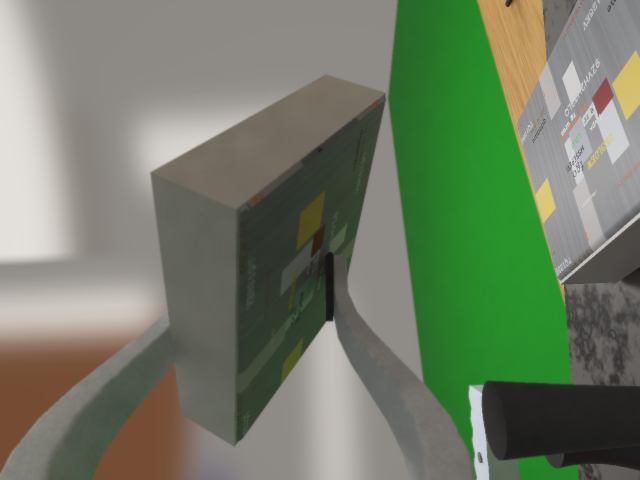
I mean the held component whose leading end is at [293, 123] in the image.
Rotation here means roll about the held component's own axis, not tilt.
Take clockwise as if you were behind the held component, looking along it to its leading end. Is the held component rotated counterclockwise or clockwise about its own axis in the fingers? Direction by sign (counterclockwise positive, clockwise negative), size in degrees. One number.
28

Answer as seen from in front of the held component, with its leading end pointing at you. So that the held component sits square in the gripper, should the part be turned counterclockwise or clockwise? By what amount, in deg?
Counterclockwise, 28°

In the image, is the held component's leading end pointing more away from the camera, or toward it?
Toward

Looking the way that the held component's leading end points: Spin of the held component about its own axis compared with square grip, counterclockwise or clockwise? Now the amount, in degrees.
Counterclockwise, 28°
